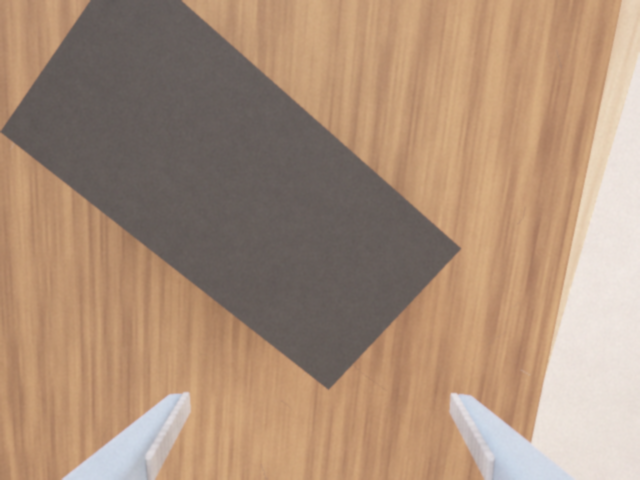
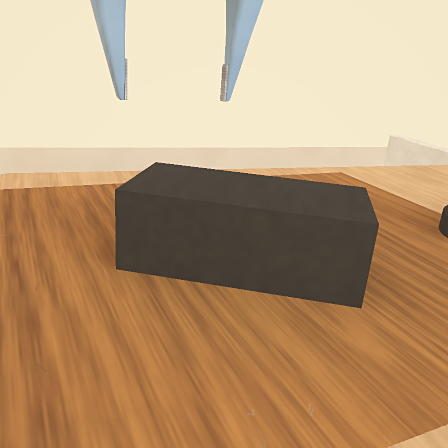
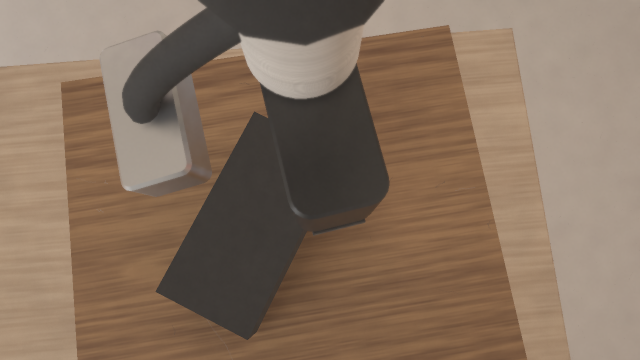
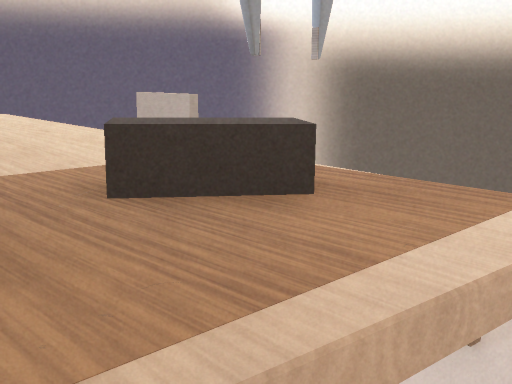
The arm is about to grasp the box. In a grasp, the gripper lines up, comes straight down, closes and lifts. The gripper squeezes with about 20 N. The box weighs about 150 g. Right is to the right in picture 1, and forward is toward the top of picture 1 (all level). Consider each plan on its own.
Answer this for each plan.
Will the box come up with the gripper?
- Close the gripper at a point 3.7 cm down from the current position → No
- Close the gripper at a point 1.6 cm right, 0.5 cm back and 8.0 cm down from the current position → No
